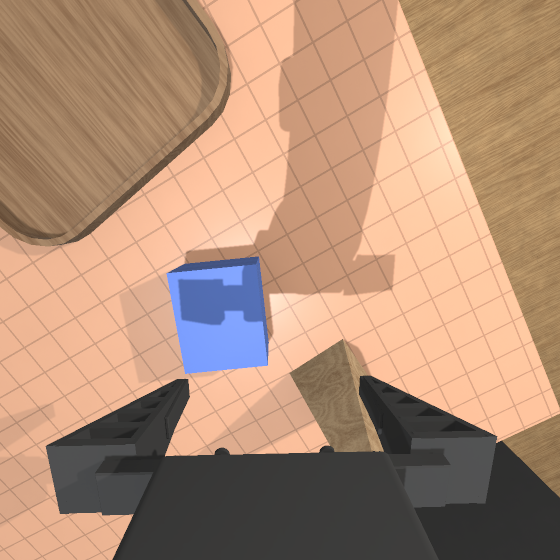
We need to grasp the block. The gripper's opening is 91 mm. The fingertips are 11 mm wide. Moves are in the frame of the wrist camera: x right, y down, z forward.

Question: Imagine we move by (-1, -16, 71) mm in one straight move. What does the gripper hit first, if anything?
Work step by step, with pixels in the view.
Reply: Path of the gripper's tip: (274, 386) to (274, 333)
Height above the table: 108 mm to 35 mm
After 67 mm, a finger hits the block at (212, 343).
Answer: The block
